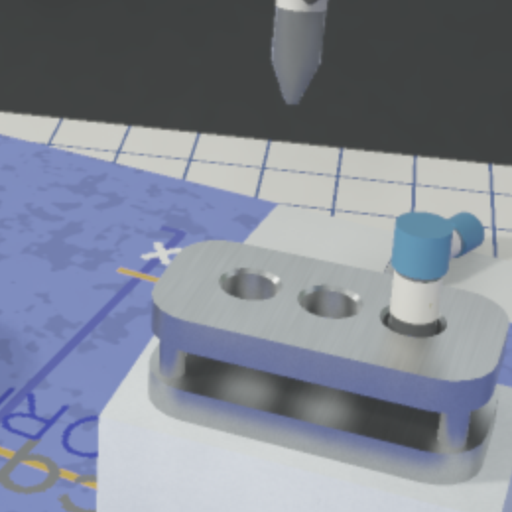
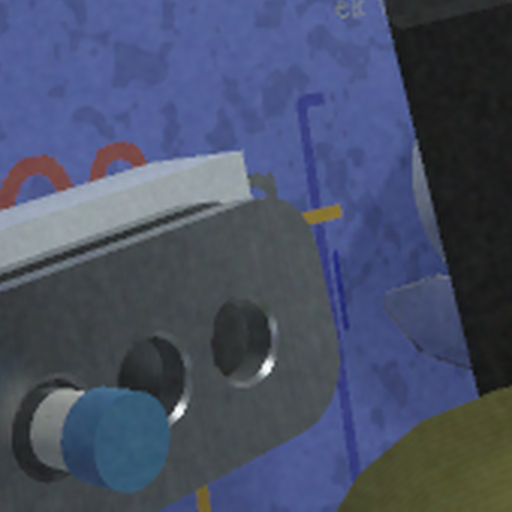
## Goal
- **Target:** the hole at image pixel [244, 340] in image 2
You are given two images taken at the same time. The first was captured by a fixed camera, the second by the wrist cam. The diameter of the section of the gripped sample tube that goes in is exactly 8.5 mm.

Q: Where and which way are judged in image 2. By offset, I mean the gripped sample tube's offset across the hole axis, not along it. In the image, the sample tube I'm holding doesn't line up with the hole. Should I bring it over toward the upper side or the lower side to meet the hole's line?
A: lower

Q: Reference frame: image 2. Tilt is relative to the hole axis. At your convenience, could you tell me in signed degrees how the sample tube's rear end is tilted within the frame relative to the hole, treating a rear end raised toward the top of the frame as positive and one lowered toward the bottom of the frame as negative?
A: -10°

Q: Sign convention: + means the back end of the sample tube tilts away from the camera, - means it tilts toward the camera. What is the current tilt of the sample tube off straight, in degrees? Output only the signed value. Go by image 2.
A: +5

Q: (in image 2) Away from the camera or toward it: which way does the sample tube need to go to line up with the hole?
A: away

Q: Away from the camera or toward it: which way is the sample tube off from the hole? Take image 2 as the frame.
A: toward
